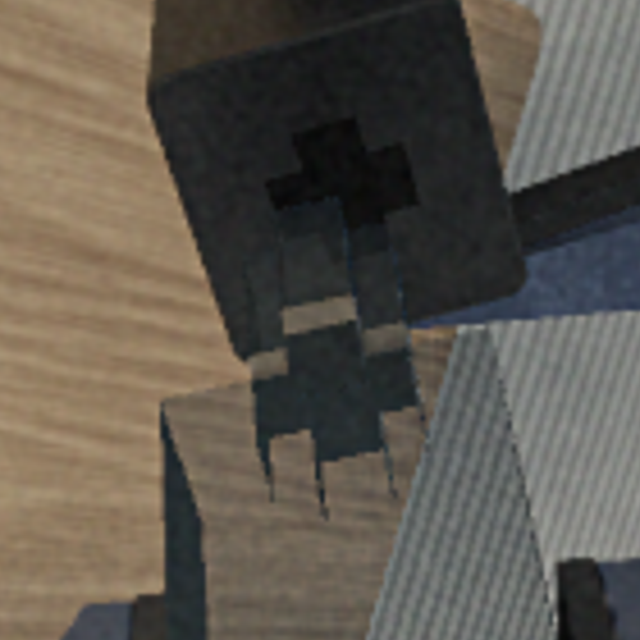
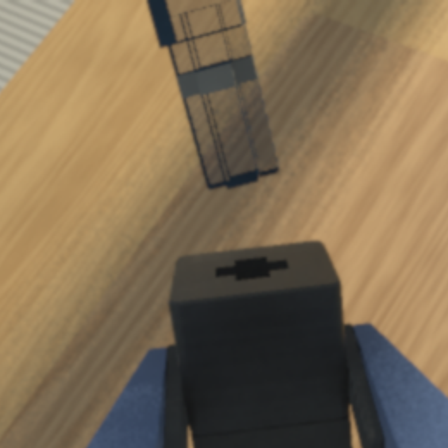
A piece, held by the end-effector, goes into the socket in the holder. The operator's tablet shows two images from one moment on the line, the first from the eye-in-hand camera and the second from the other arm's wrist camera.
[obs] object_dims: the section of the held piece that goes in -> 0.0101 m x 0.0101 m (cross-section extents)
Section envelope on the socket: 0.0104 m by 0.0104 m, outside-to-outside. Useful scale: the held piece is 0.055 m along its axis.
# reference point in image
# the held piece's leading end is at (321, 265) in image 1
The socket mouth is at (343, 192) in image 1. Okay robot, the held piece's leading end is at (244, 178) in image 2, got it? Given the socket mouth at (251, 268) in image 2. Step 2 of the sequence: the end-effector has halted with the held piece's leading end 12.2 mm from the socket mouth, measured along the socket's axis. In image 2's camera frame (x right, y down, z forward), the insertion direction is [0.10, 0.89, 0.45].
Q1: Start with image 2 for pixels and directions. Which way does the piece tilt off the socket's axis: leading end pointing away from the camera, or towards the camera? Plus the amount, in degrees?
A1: 0°
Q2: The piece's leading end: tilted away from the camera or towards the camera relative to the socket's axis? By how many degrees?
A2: 0°
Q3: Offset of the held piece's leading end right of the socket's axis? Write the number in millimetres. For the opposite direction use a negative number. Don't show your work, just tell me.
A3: 0.4
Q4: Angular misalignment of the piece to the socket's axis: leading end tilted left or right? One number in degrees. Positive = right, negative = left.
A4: 8
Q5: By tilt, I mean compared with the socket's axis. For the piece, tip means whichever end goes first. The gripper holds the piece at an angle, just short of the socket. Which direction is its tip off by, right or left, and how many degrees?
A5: Right, 8 degrees
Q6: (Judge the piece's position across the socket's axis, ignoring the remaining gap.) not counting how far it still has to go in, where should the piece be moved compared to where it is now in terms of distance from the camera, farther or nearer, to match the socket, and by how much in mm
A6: nearer, 1.9 mm
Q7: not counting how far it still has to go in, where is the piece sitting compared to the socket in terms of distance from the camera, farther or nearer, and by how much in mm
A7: farther, 1.9 mm
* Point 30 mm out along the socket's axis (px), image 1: (361, 386)
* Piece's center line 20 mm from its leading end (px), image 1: (343, 442)
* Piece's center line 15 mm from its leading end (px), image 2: (214, 64)
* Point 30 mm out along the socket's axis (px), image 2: (224, 38)
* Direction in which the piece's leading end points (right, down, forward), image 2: [0.24, 0.86, 0.45]
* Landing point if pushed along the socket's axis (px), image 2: (254, 264)
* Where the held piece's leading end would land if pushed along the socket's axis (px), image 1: (316, 194)
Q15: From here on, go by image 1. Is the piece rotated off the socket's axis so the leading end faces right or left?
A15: Left
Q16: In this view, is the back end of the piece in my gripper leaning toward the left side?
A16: No
